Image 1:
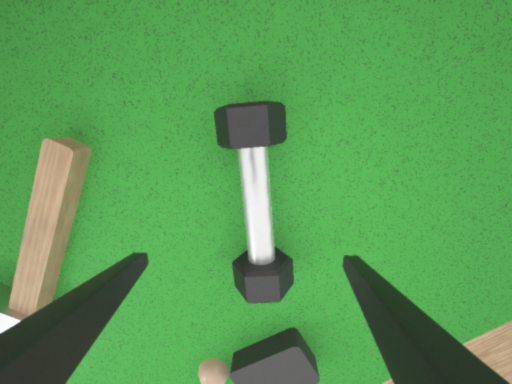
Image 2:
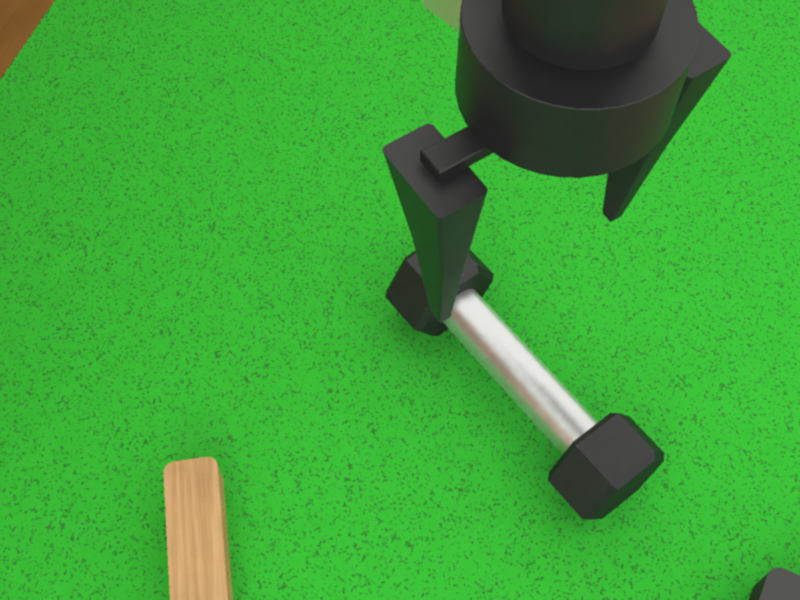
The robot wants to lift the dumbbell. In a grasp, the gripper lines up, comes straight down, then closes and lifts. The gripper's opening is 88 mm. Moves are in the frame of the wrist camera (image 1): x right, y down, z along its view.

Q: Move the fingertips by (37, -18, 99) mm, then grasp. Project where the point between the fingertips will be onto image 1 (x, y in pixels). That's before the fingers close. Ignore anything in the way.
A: (292, 206)

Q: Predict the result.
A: It's held firmly, and lifts cleanly.

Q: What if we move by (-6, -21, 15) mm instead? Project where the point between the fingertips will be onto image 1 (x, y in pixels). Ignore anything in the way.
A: (233, 209)
